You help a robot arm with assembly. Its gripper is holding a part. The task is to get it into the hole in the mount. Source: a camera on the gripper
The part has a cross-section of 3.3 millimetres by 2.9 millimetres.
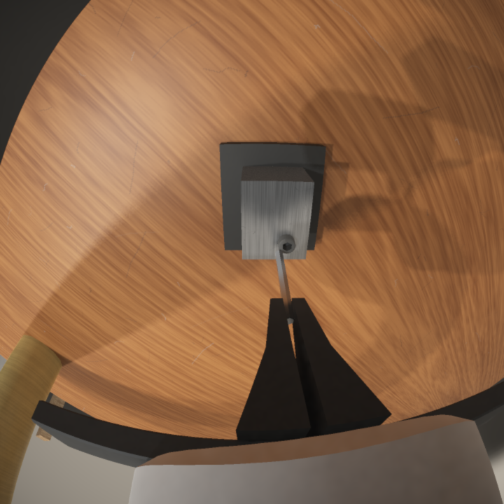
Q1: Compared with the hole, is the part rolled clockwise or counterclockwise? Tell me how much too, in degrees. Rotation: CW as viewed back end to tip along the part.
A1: Unclear from this view: probably between 27° clockwise and 7° counterclockwise. I'd look again from closer, or from another side.
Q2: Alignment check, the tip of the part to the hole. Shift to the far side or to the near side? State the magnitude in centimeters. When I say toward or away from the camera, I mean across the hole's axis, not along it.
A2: 0.22 cm to the near side
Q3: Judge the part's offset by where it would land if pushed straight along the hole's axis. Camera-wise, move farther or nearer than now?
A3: Nearer
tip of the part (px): (278, 253)
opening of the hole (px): (287, 246)
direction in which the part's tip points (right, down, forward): [0.00, -0.53, 0.85]
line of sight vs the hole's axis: 32°
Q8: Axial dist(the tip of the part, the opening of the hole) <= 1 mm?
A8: yes
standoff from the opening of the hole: 0.01 cm
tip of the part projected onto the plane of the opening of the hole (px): (278, 253)
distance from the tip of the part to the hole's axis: 0.44 cm
